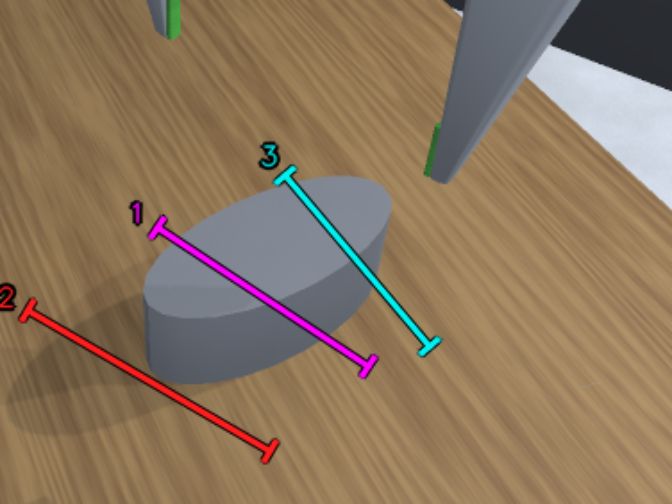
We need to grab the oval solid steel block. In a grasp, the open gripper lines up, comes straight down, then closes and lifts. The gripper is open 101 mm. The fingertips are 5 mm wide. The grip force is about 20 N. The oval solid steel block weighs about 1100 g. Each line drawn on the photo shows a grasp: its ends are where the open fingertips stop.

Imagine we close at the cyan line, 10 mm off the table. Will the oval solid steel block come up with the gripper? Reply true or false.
false
